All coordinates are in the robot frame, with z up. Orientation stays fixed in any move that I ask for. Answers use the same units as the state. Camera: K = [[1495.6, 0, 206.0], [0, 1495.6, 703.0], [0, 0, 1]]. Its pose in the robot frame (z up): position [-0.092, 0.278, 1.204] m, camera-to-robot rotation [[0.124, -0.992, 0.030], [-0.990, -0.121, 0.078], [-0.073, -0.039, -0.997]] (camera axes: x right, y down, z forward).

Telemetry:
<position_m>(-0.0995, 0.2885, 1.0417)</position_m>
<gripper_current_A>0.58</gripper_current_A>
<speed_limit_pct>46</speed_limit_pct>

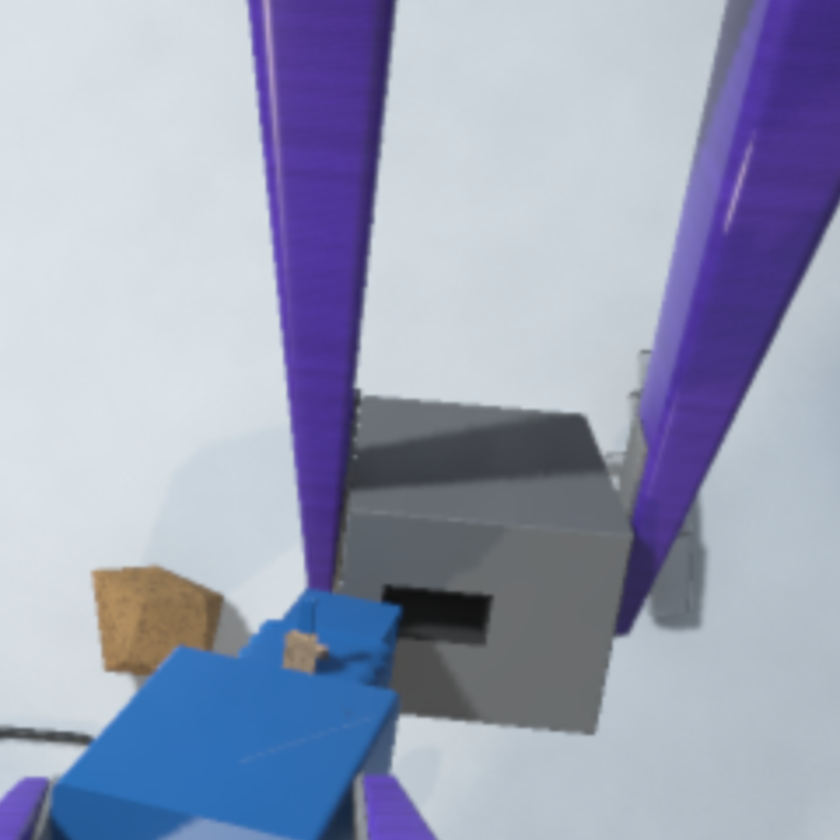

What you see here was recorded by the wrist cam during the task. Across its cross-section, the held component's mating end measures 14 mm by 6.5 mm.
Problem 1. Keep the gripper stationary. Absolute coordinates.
(-0.0995, 0.2885, 1.0417)

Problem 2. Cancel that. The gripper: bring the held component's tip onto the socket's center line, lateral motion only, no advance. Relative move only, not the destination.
(0.0010, -0.0117, 0.0005)
